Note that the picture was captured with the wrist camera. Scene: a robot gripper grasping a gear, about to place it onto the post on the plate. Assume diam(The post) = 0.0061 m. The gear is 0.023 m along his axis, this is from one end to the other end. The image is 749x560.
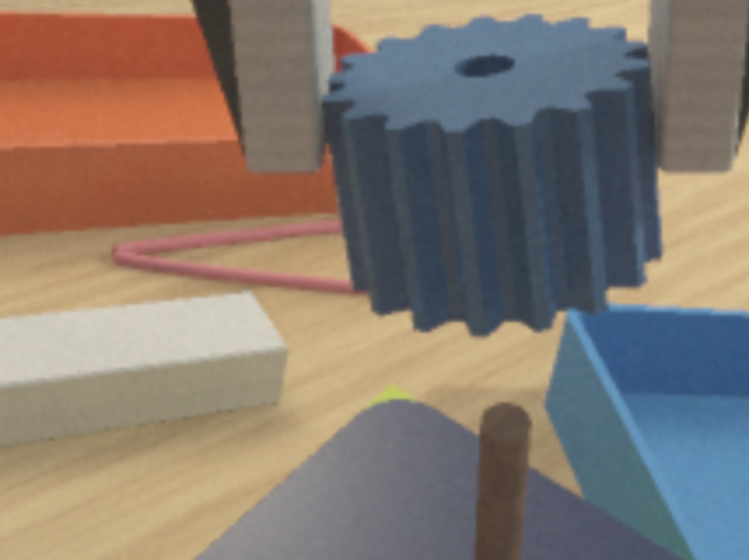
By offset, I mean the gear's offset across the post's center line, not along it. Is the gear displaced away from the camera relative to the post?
Yes

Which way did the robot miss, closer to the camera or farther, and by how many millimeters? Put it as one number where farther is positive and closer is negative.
+6.4 mm

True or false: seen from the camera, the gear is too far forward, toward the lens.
False

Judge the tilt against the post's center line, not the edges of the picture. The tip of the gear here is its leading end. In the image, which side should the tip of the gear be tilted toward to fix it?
Left

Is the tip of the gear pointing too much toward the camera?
Yes

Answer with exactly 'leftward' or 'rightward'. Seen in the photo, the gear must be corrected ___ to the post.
rightward

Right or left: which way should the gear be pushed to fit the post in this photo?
It should be pushed to the right.
